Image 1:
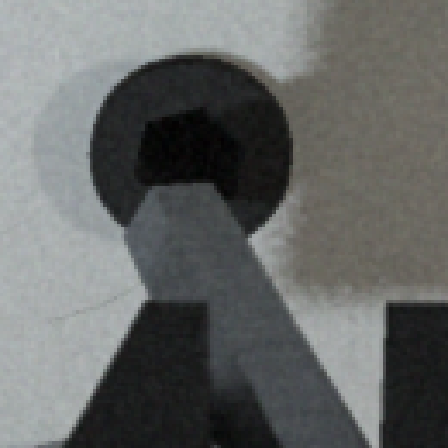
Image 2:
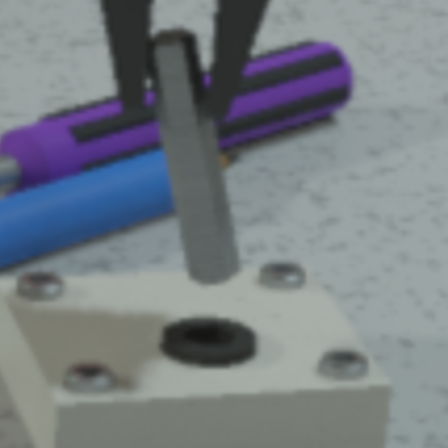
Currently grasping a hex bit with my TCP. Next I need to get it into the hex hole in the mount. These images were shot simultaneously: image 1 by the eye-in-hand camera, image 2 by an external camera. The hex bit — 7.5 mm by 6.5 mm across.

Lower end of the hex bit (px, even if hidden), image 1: (180, 229)
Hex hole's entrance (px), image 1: (190, 160)
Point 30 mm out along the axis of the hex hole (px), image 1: (159, 364)
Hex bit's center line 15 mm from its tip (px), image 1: (232, 330)
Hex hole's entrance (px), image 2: (209, 335)
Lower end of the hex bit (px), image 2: (215, 276)
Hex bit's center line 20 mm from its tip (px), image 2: (190, 145)
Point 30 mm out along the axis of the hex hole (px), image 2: (225, 136)
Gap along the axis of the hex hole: 8.4 mm
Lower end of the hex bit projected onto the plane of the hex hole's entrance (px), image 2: (211, 331)
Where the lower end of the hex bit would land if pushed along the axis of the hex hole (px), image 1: (187, 180)

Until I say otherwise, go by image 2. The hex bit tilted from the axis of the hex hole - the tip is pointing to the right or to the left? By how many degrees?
14 degrees right

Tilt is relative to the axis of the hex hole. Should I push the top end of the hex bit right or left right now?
Right

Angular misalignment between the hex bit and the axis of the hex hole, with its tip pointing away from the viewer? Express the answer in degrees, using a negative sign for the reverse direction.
0

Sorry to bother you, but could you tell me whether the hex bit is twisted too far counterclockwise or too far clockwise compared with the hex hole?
Clockwise

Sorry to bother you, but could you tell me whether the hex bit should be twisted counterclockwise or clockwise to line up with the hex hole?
Counterclockwise

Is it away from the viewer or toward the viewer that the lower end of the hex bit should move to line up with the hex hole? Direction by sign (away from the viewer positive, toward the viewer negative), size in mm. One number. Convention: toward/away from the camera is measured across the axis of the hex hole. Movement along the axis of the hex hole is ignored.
-1.4
